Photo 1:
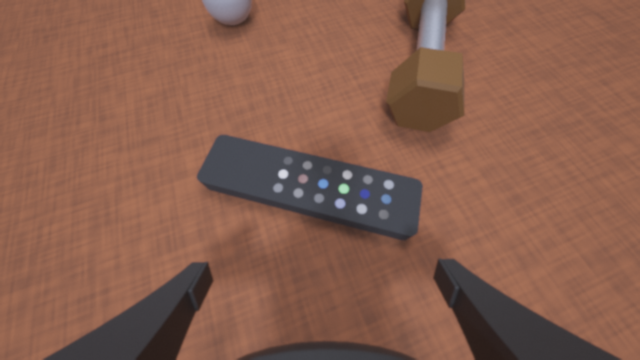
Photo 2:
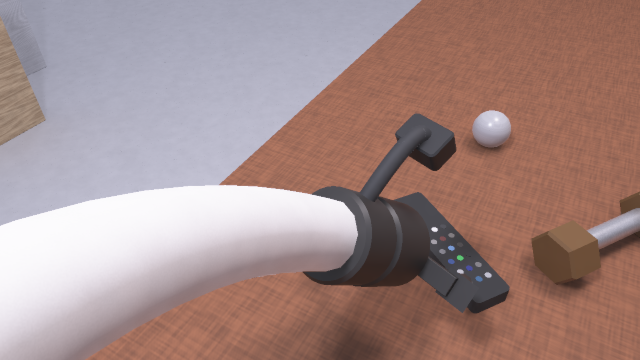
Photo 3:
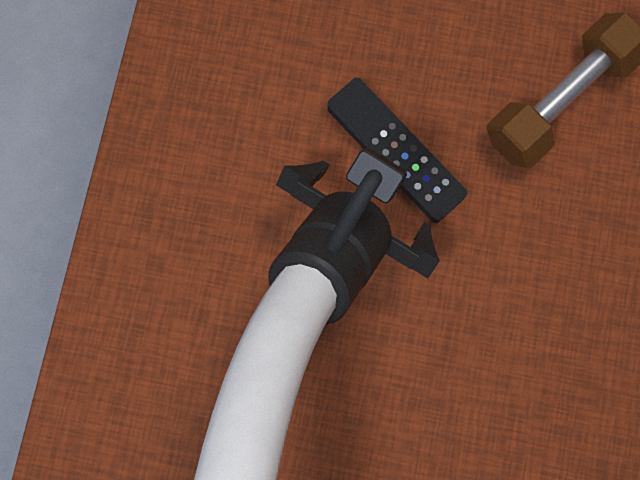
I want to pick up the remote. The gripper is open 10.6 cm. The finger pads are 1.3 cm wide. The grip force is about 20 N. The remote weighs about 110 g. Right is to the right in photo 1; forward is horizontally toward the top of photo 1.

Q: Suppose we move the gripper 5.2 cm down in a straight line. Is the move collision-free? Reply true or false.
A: true
